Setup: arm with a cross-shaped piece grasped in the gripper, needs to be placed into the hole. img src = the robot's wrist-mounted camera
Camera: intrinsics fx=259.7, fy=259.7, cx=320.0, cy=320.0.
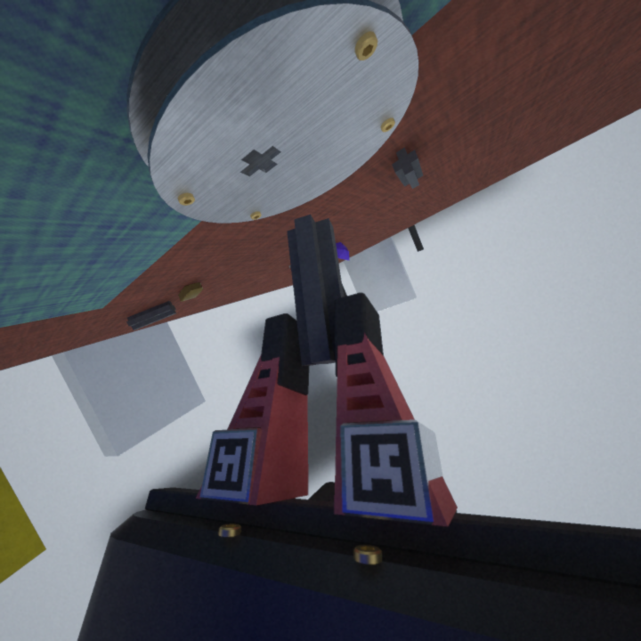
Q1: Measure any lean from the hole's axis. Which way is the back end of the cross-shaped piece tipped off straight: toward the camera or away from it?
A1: The back end is tipped toward the camera.

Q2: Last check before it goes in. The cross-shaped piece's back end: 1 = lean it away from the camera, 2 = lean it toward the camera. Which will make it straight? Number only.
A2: 1

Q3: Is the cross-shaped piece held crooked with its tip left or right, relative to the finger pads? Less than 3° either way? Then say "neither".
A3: neither

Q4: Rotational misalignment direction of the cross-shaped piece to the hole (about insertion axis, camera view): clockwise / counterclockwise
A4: clockwise

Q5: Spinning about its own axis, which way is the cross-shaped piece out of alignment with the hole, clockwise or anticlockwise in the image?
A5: It's out clockwise.

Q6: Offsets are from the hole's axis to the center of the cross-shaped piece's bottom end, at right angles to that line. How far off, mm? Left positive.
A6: -7.5 mm

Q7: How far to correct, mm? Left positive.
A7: 7.5 mm

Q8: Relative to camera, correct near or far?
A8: Far

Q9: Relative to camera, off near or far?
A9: Near

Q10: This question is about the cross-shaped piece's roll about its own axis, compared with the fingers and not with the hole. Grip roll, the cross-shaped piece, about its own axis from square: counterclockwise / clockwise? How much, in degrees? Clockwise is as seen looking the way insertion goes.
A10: clockwise, 10.0°

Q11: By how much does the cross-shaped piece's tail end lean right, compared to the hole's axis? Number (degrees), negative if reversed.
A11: -14.5

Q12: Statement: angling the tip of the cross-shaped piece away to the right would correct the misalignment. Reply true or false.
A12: false

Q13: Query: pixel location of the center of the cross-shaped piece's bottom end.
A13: [310, 228]

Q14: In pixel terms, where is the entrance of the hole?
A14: [260, 162]

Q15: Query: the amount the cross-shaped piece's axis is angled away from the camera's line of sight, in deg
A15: 57.3°

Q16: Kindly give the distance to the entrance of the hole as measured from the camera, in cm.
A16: 12.3 cm

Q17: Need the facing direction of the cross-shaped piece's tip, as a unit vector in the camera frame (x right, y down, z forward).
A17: [-0.13, -0.97, 0.23]

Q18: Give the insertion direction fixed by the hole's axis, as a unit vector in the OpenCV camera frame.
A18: [-0.40, -0.91, -0.07]

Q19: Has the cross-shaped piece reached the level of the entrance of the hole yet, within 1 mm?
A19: no

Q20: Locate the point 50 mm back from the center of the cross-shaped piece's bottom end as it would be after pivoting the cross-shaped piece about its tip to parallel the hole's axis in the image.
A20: [360, 346]

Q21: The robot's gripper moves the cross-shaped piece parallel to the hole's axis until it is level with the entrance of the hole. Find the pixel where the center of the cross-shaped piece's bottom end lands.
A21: [275, 147]
